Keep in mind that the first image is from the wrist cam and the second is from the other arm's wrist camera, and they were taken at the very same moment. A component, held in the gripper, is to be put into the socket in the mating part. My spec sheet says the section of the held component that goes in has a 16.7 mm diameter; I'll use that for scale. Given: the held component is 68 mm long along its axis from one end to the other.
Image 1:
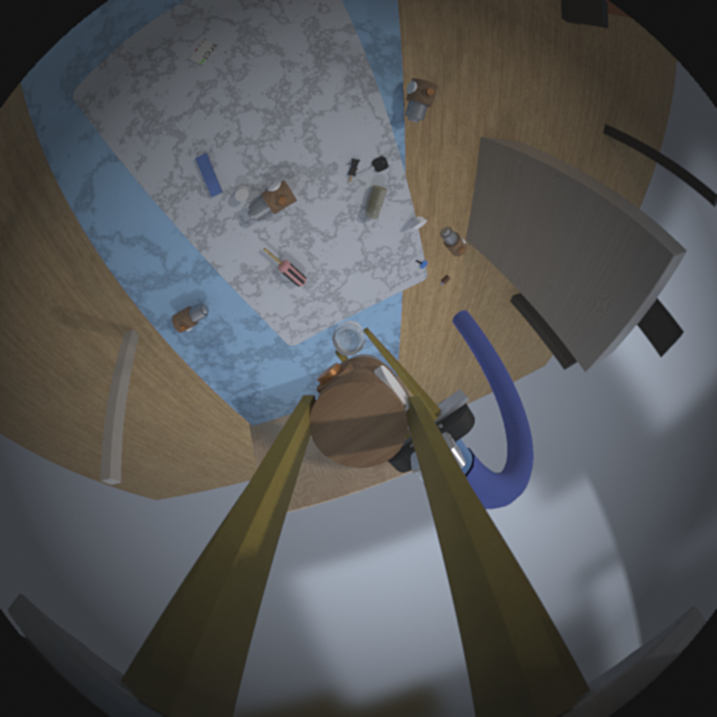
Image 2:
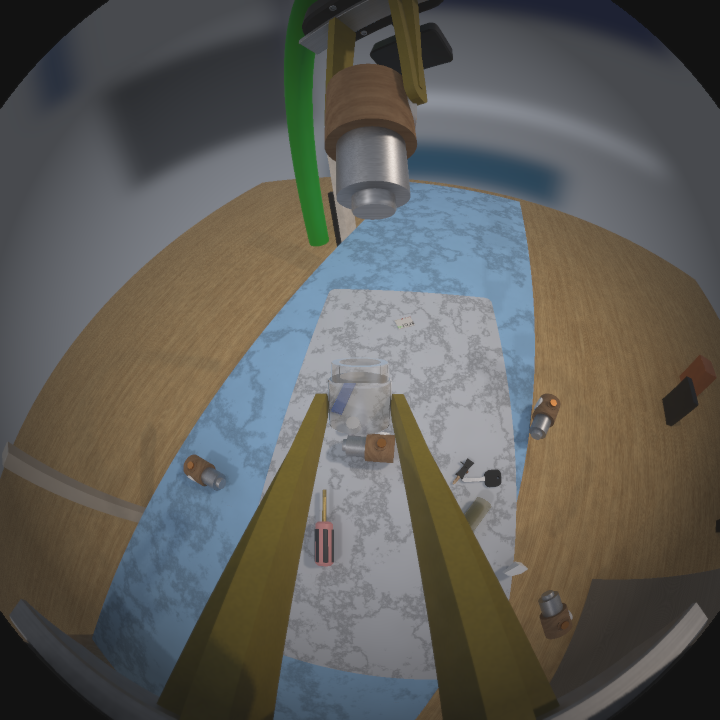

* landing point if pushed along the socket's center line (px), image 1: x=364, y=351
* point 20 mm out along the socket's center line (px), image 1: x=346, y=346
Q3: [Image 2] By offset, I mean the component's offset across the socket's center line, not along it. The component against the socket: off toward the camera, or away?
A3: toward the camera
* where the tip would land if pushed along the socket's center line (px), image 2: x=373, y=368
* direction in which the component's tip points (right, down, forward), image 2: [0.03, 0.99, 0.14]
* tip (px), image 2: x=374, y=212
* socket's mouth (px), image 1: x=348, y=341
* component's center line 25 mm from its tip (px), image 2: x=371, y=159
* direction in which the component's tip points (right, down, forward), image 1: [0.06, -0.25, 0.97]
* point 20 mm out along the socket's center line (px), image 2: x=360, y=314
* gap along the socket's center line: 58.9 mm
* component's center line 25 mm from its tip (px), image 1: x=362, y=388
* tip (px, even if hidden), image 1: x=364, y=373
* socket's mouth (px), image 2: x=359, y=361
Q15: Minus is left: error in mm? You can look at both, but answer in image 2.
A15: 5.3 mm
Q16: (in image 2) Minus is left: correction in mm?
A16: -5.3 mm
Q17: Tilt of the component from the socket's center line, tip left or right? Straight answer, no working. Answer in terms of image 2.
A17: right
